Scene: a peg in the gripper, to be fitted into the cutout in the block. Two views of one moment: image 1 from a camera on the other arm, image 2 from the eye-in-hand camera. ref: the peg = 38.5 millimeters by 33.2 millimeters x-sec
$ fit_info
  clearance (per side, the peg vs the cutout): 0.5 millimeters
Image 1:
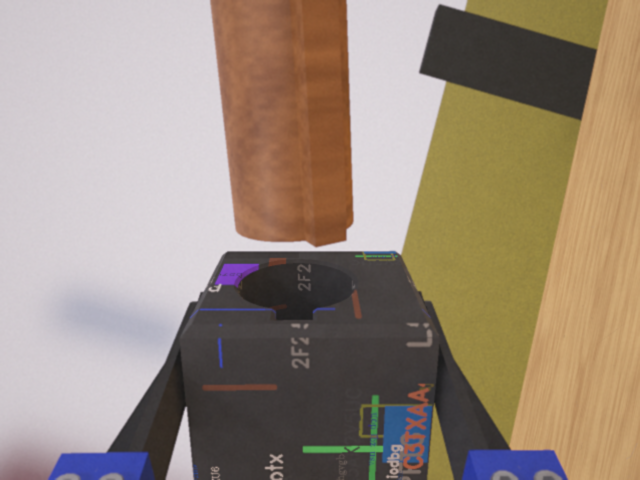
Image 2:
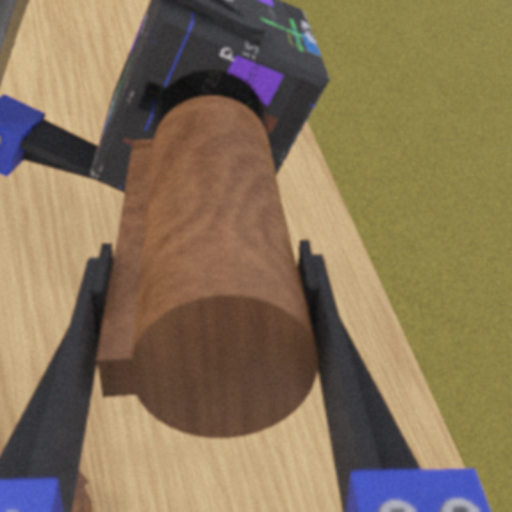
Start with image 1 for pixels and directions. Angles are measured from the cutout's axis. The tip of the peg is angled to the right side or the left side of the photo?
It is angled to the right side.

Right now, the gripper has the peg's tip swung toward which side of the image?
Right

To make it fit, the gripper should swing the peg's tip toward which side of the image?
Left
